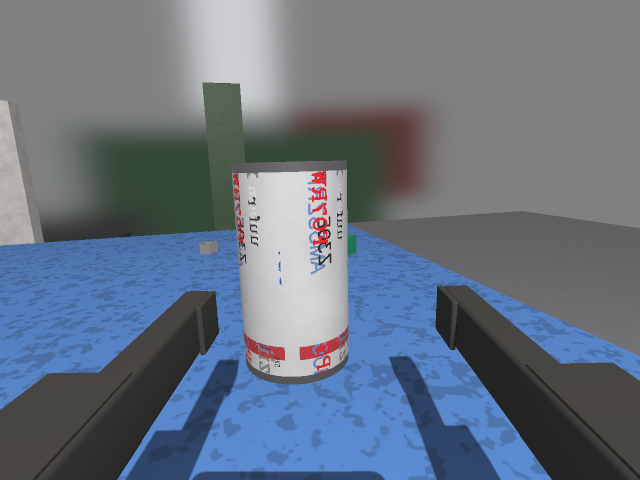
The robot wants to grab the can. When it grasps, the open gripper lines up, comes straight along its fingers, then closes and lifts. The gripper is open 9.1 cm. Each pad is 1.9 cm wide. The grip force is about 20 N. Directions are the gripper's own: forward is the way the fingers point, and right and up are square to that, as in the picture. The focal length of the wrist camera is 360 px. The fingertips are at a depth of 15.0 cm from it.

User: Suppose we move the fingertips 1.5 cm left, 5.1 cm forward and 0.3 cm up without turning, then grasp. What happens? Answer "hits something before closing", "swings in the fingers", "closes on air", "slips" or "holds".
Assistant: slips

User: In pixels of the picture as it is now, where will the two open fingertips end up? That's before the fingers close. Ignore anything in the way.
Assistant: [217, 271] and [381, 267]

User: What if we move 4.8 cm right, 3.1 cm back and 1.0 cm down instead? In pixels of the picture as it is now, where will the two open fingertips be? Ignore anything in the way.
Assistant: [335, 373] and [606, 367]

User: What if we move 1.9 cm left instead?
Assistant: [173, 312] and [391, 308]
